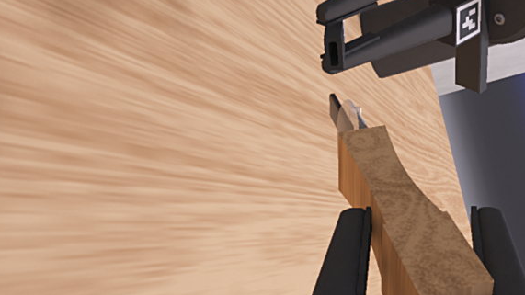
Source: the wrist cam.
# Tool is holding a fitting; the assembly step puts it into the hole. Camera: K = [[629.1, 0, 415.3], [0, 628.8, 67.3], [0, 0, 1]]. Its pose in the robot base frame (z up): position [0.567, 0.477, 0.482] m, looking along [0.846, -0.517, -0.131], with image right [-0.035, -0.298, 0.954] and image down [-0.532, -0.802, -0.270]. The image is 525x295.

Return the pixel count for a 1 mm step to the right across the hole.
3.4
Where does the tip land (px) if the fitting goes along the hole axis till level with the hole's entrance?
(335, 65)
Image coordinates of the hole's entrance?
(333, 54)
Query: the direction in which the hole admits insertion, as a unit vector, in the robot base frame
[1.00, -0.06, -0.07]
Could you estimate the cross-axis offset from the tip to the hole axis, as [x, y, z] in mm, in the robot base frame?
[0.3, 3.8, 0.9]
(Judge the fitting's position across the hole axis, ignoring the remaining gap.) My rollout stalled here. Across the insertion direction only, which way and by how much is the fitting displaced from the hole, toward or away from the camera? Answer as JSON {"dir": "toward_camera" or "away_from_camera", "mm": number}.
{"dir": "away_from_camera", "mm": 3.8}
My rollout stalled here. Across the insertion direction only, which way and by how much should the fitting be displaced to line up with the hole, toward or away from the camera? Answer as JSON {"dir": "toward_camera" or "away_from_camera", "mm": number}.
{"dir": "toward_camera", "mm": 3.8}
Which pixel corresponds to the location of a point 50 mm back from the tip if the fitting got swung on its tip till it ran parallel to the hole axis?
(322, 234)
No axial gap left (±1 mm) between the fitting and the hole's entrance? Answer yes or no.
no
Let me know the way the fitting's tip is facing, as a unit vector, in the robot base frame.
[0.94, 0.01, -0.35]
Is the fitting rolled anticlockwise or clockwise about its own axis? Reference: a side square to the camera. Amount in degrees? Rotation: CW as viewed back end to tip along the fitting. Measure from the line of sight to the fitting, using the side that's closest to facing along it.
clockwise, 24.2°
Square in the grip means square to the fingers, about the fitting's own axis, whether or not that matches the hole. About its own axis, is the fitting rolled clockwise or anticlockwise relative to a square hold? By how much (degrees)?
clockwise, 3.3°
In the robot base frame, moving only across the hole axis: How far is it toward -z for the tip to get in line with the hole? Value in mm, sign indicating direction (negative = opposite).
-0.9
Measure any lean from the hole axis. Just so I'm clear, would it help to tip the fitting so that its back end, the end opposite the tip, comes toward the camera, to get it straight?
No
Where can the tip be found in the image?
(332, 104)
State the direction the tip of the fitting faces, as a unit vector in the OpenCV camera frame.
[-0.37, -0.41, 0.83]
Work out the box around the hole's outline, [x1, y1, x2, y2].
[328, 41, 338, 66]
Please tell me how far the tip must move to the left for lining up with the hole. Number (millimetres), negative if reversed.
0.7
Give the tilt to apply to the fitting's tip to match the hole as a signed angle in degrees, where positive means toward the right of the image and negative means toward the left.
+16.7°
